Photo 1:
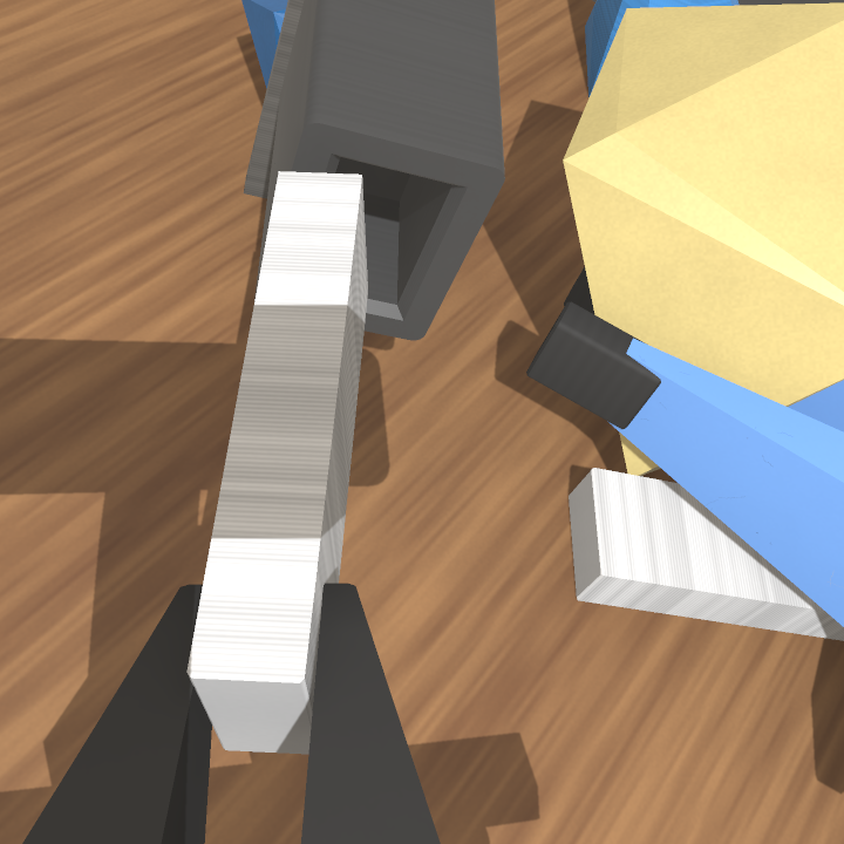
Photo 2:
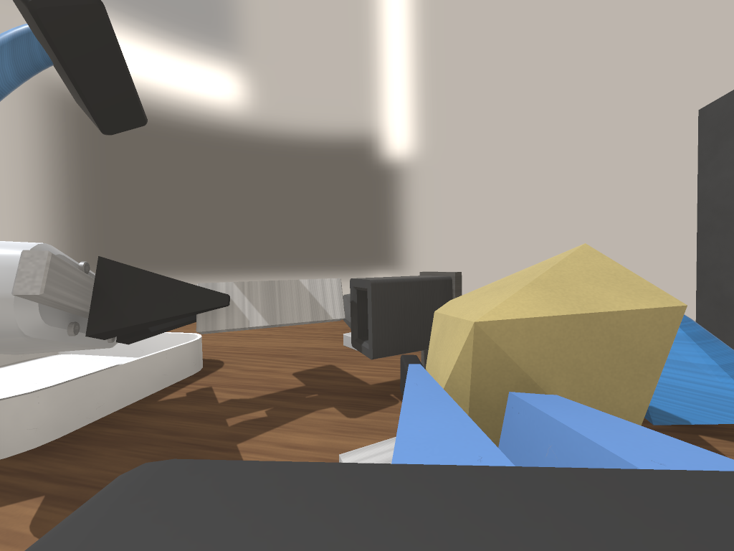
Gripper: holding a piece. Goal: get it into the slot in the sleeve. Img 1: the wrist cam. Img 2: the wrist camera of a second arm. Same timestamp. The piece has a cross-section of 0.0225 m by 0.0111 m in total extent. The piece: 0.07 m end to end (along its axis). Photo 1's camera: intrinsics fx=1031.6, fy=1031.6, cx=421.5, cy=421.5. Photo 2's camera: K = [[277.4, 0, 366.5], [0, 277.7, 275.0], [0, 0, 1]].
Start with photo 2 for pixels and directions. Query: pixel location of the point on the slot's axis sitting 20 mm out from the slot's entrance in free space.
[325, 319]

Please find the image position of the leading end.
[340, 299]

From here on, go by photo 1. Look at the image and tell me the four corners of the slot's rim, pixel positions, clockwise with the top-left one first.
[340, 165], [452, 192], [396, 312], [297, 291]

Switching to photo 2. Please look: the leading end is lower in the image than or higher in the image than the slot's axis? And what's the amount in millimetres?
10.0 mm higher

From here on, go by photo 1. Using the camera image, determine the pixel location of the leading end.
[326, 232]

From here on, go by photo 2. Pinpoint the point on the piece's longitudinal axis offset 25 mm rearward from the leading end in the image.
[295, 302]

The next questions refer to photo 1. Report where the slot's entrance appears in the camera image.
[370, 245]

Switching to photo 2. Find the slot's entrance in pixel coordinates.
[360, 316]

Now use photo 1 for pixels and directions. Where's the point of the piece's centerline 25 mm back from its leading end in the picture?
[307, 372]

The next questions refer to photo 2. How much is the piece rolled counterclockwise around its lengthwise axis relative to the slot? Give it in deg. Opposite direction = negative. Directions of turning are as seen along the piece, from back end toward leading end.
17

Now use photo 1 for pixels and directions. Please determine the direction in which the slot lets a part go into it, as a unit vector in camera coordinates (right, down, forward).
[0.00, -0.83, 0.56]

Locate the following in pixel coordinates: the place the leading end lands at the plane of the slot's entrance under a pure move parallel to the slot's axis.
[329, 191]

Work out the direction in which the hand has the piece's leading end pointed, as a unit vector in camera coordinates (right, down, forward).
[0.05, -0.82, 0.57]

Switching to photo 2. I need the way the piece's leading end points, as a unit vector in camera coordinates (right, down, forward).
[0.93, -0.03, 0.38]

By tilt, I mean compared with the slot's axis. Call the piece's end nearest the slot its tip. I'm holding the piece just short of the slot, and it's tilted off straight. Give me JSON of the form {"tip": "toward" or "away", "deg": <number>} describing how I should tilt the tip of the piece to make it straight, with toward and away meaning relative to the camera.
{"tip": "away", "deg": 2}

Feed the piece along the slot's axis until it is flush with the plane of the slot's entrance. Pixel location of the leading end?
[354, 298]

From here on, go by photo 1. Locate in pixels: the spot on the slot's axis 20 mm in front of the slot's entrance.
[366, 346]

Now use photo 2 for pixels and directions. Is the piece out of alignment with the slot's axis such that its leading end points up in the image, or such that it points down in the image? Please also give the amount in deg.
0 degrees

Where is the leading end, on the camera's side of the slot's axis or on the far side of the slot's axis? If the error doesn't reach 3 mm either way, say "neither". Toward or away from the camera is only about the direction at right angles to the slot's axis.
Far side

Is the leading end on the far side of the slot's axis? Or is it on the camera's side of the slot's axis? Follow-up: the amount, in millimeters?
7.2 mm to the far side

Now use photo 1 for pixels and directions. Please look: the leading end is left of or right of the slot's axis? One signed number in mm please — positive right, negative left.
-6.6

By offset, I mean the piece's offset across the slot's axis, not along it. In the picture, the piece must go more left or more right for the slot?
More right
